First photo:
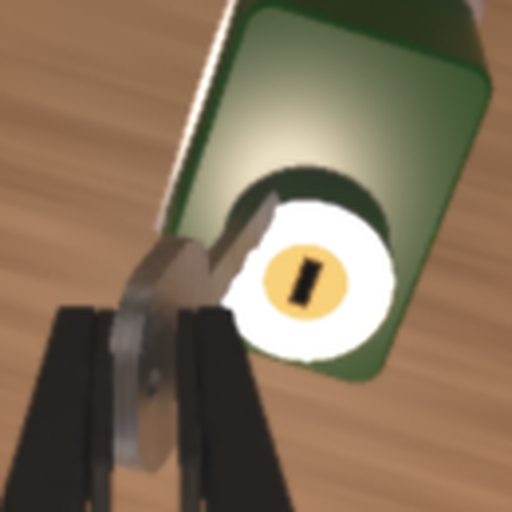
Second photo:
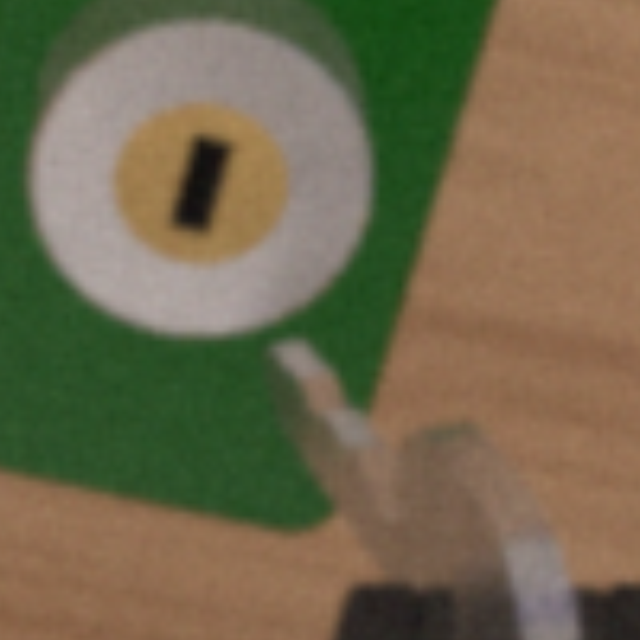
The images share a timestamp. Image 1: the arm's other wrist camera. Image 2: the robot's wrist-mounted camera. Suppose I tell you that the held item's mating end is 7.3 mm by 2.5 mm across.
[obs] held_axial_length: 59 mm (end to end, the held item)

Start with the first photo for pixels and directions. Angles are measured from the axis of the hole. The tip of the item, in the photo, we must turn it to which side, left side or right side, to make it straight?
left
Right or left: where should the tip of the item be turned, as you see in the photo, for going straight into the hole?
left
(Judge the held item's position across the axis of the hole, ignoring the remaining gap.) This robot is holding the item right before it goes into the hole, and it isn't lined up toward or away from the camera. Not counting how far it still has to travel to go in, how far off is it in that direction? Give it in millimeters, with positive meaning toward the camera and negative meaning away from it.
+13.5 mm
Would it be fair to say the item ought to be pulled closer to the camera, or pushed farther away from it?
pushed
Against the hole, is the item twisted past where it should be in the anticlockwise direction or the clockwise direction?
anticlockwise
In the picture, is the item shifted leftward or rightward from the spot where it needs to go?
It's shifted leftward.
